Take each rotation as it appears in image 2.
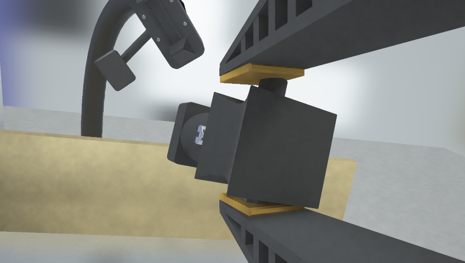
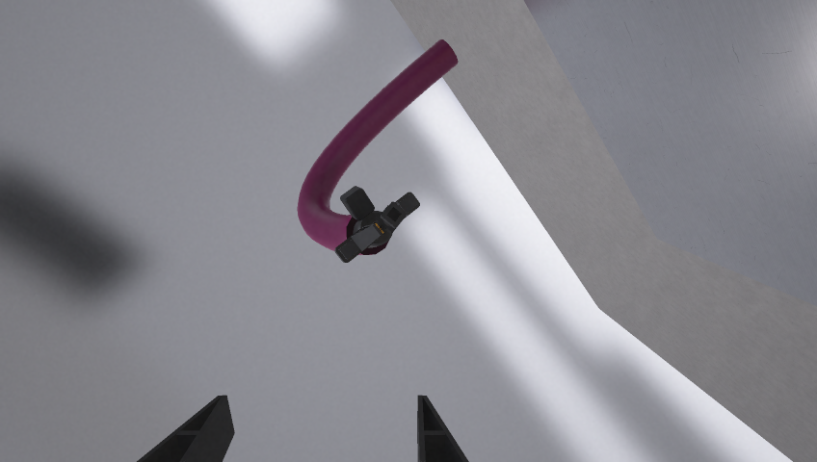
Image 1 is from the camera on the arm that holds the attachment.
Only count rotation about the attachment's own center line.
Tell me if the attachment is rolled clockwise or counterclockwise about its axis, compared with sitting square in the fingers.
counterclockwise
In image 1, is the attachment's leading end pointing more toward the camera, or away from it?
away
